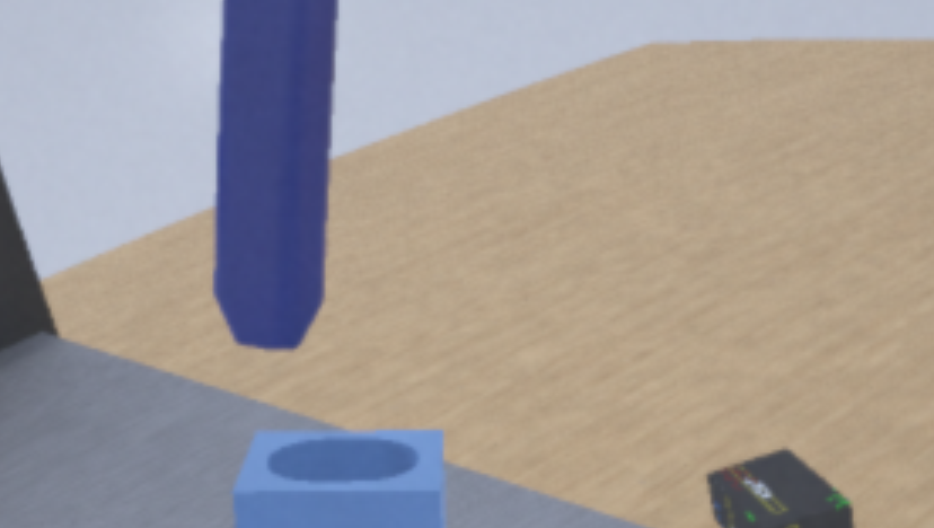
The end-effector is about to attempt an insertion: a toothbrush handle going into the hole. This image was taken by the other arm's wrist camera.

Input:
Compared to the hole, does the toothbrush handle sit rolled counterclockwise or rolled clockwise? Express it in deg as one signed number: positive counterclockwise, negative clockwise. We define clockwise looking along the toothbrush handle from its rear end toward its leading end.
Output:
-22
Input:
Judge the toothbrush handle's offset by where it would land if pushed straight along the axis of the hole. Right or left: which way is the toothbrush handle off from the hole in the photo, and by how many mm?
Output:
Left, 6 mm
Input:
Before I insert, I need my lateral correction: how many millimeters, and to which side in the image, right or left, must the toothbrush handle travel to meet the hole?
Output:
6 mm, right
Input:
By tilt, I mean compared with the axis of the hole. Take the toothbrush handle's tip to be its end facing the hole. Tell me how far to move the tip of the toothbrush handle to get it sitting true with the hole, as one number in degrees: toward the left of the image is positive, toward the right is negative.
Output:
-5°
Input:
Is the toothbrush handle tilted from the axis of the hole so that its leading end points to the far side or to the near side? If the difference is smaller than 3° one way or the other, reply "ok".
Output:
ok
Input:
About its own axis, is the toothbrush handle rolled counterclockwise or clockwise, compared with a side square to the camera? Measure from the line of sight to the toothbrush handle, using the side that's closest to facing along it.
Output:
Clockwise
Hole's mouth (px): [342, 459]
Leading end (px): [267, 343]
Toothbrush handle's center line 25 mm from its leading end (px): [278, 45]
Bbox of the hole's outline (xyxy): [266, 438, 418, 481]
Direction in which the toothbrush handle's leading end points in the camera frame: [-0.07, 0.92, 0.39]
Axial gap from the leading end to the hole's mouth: 11 mm
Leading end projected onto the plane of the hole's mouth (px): [274, 458]
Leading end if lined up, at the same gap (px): [337, 342]
